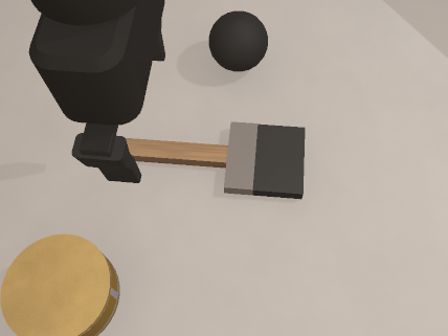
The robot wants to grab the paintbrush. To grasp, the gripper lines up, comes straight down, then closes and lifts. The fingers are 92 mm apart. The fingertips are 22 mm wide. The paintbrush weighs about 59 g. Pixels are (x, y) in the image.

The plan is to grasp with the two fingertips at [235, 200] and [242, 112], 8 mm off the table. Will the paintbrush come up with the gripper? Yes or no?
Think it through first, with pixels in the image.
Way in: clear.
The fingers overlap it by 5 mm from their tips.
Width at the pads: 68 mm
Once gripped, the pads press on it head-on.
Weight: about 59 g
Center of mass: [229, 156], 7 mm horizontally from the middle of where it's gripped
The pads can hold that.
Answer: Yes
